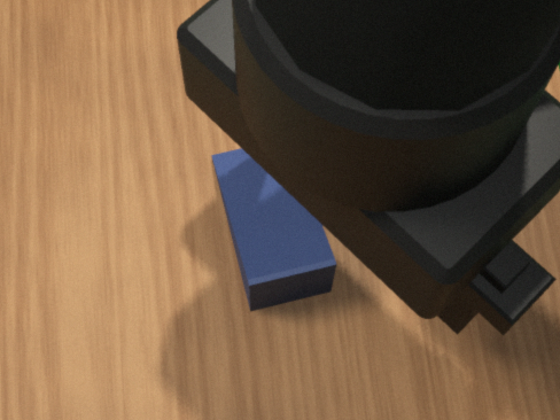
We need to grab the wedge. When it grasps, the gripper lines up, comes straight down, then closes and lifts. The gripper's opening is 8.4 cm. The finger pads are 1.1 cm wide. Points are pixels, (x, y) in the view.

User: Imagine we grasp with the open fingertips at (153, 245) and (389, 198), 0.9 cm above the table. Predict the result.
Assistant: It's held firmly, and lifts cleanly.
